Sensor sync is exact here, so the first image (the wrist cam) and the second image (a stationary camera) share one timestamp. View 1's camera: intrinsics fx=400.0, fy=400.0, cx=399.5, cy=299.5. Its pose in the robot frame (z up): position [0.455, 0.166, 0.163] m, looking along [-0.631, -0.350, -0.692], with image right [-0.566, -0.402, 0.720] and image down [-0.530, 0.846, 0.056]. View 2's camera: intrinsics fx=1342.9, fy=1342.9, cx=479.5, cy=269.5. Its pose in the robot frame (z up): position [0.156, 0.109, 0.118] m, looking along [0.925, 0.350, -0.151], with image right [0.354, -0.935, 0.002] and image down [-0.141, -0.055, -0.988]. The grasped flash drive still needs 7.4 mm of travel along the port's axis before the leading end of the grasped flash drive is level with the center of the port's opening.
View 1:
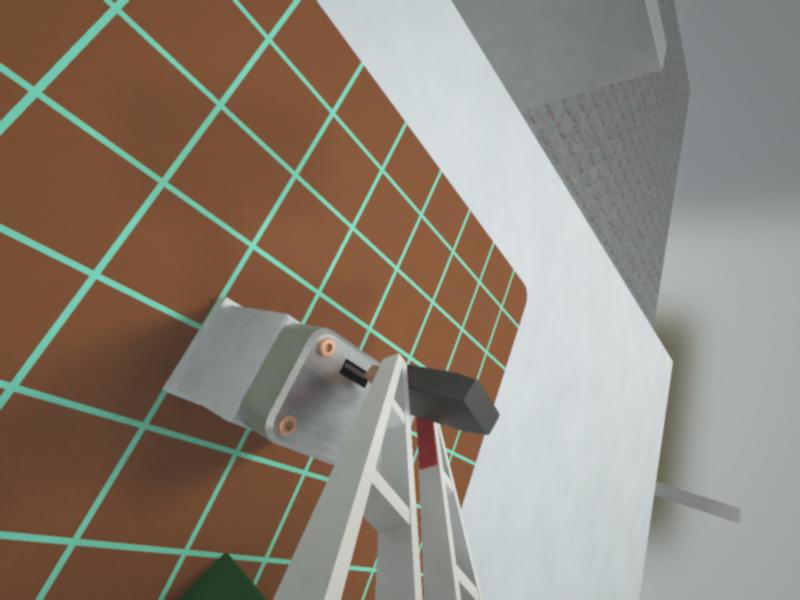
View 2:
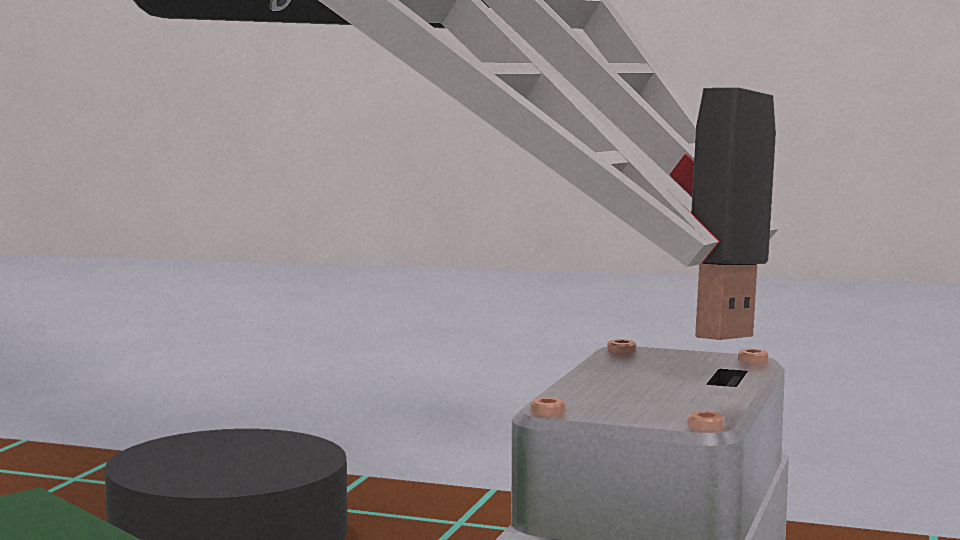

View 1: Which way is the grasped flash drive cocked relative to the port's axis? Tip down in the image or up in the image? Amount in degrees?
2° down

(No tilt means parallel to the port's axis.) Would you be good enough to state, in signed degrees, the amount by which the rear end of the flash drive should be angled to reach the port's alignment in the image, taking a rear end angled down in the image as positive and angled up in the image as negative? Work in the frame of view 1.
+2°

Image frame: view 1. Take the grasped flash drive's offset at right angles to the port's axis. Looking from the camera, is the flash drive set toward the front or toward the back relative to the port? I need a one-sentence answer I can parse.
It is set toward the back.

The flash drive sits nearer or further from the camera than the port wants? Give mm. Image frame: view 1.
Further, 3 mm.

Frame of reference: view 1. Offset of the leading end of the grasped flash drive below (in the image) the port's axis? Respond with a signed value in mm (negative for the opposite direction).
1

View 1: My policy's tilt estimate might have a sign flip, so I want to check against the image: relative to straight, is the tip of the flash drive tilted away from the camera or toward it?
The tip is tilted away from the camera.

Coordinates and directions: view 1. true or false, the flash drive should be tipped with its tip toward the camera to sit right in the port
true

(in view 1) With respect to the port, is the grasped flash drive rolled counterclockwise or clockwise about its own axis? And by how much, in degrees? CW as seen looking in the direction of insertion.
18° clockwise

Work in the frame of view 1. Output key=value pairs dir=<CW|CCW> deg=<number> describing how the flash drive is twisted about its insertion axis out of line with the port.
dir=CW deg=18
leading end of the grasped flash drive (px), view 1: [378, 383]
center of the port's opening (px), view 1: [355, 373]
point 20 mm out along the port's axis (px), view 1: [402, 386]
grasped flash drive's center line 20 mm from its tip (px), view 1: [424, 393]
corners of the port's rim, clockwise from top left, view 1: [346, 358], [371, 374], [364, 388], [338, 373]
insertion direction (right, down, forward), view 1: [-0.72, -0.06, 0.69]
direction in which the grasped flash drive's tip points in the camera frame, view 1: [-0.65, 0.01, 0.76]
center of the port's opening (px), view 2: [727, 377]
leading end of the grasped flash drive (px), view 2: [724, 337]
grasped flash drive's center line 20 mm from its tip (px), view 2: [731, 212]
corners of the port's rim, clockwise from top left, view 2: [718, 368], [748, 370], [736, 387], [705, 384]
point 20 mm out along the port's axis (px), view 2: [731, 256]
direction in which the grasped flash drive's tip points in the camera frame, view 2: [-0.05, 1.00, 0.04]
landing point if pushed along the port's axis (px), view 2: [723, 382]
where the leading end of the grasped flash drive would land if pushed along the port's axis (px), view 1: [362, 378]

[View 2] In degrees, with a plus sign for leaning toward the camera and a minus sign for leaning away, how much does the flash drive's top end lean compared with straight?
-7°

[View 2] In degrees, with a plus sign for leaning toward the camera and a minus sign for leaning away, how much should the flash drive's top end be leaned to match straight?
+7°
